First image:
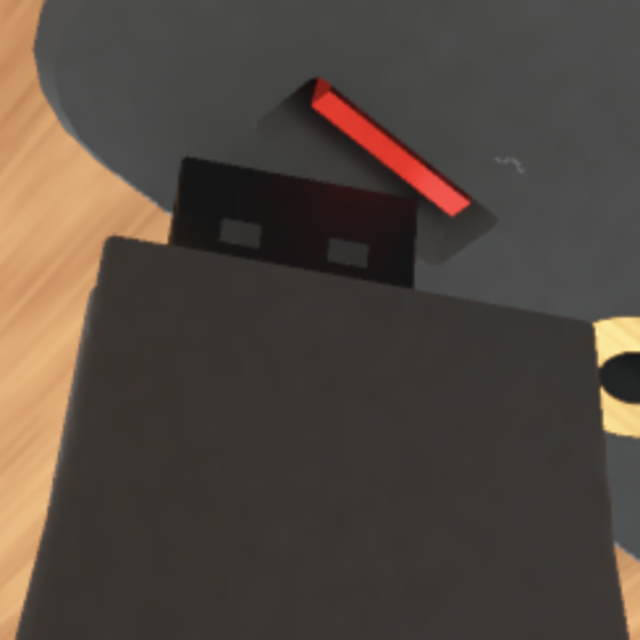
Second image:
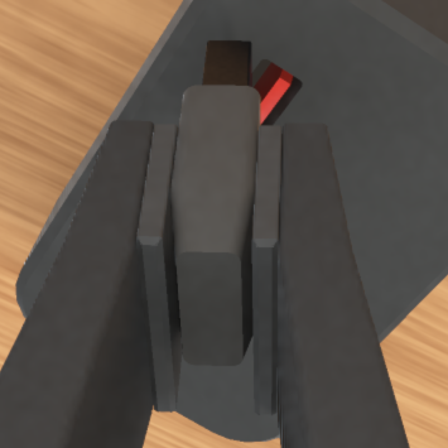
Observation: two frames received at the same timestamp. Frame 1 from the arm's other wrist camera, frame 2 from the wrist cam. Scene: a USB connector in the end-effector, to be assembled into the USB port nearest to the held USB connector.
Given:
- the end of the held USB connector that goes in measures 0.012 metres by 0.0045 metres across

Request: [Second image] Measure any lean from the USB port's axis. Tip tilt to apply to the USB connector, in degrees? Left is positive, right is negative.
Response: -9°
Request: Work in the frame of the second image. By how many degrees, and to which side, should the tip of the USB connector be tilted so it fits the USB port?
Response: 9° to the right
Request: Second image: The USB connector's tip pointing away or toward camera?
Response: toward
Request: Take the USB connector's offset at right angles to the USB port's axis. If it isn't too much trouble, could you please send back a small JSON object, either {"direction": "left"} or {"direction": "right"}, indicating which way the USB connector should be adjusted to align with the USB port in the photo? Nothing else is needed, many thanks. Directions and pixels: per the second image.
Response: {"direction": "right"}
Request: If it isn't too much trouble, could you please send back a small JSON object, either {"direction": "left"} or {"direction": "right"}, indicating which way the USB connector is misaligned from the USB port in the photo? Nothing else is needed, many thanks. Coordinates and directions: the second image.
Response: {"direction": "left"}
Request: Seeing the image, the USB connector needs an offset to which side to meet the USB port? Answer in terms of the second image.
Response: The right
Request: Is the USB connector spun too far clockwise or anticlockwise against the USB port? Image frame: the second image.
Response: anticlockwise
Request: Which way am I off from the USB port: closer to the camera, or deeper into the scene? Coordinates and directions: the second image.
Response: Closer to the camera.
